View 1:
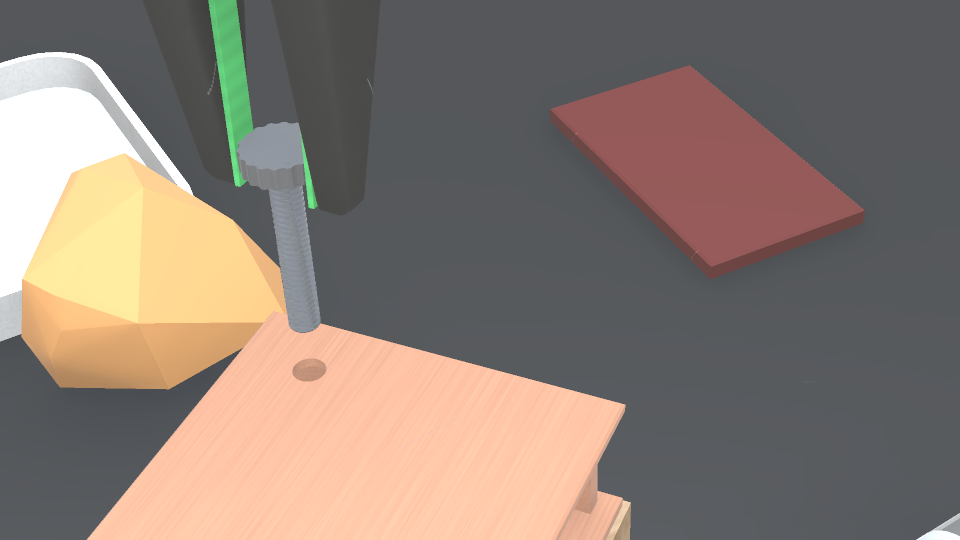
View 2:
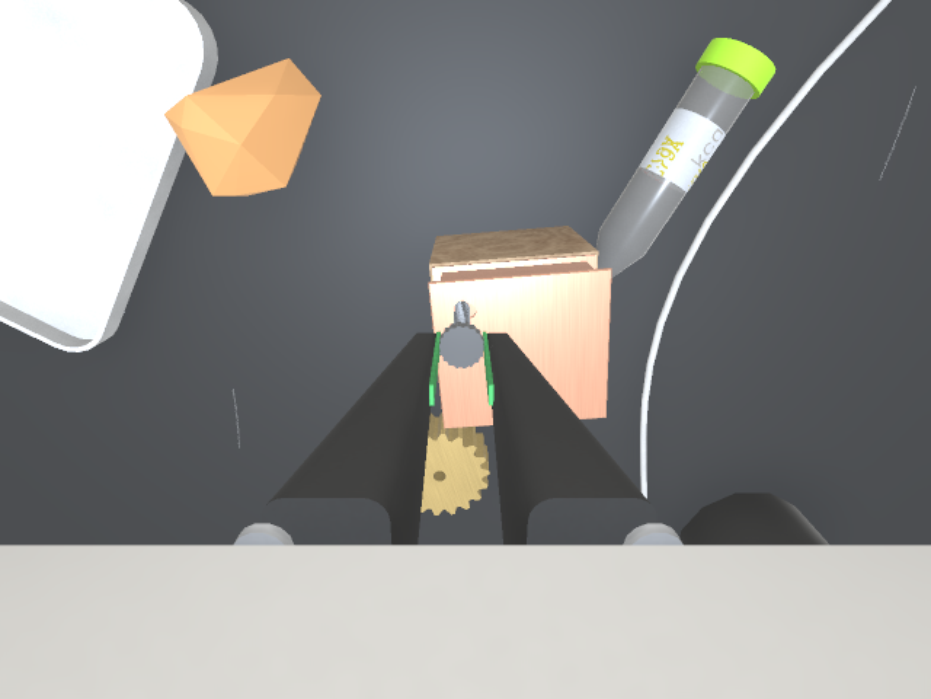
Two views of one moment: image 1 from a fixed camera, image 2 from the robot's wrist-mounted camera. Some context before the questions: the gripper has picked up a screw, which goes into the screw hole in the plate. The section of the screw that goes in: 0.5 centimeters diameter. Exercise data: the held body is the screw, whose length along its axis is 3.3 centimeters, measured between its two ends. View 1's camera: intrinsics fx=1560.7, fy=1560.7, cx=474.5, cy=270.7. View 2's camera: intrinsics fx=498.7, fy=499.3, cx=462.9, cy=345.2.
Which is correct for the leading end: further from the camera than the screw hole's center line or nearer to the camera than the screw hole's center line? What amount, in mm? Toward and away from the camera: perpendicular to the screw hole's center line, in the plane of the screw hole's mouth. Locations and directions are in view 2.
Nearer, 3.3 mm

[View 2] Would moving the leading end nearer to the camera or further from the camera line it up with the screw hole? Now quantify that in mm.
Further, 3.3 mm

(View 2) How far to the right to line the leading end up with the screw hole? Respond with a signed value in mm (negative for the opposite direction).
2.1

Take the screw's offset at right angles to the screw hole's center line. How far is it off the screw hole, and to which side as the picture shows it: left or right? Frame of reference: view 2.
2.1 mm to the left

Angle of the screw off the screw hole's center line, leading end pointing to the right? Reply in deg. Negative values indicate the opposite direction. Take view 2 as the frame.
0
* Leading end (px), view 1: [304, 323]
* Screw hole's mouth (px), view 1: [309, 369]
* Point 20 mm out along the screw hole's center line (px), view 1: [294, 268]
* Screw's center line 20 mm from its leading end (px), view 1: [289, 218]
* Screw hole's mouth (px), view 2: [468, 311]
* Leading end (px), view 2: [462, 307]
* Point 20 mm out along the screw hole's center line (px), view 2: [469, 333]
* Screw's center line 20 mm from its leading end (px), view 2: [461, 330]
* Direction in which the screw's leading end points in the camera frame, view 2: [0.00, -0.39, 0.92]
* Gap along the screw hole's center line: 6.1 mm
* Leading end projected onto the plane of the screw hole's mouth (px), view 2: [462, 302]
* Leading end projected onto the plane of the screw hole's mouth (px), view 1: [309, 353]
